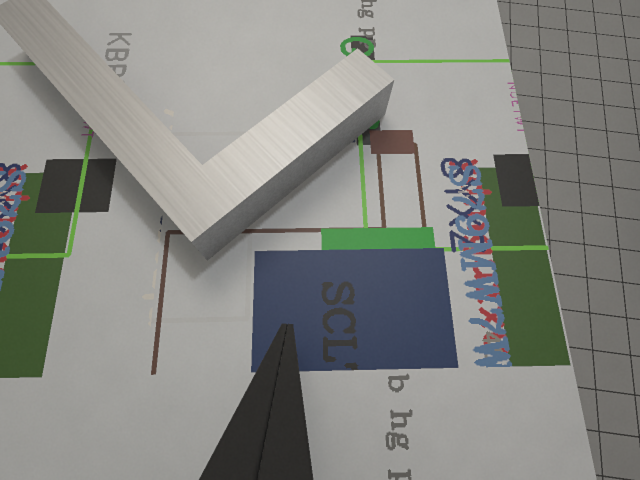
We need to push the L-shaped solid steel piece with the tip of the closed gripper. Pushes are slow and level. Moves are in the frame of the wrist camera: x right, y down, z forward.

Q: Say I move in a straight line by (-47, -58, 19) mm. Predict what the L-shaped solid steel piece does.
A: It slides, and turns clockwise by about 10° (seen from above).

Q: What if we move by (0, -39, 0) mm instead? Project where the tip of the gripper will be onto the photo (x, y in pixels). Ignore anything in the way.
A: (287, 233)

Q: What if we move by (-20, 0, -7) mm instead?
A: (229, 340)

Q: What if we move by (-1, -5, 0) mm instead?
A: (284, 323)
